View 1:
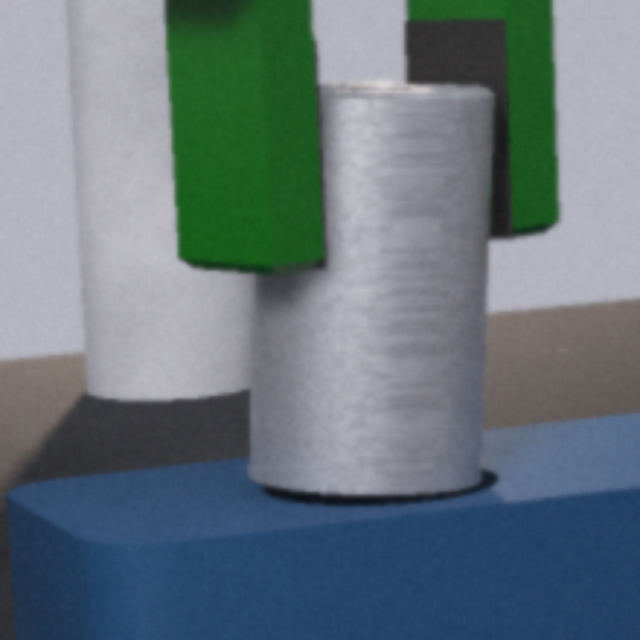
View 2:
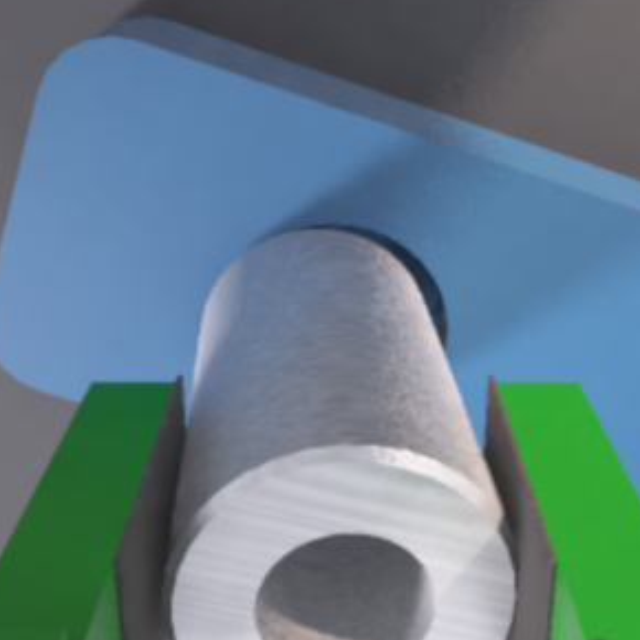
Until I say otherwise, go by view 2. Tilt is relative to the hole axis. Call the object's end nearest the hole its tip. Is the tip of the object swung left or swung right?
It's swung left.

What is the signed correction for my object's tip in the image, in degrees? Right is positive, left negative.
4°

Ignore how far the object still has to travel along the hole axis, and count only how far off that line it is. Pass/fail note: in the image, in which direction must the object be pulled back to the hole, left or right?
Right

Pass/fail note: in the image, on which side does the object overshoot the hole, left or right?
Left
